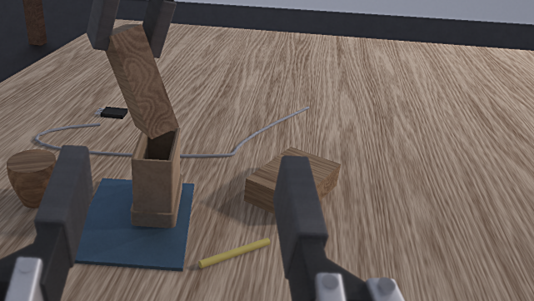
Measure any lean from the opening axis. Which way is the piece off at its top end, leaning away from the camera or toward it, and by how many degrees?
Away from the camera, 8°

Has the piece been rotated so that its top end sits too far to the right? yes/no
no

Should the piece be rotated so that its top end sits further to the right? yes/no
yes
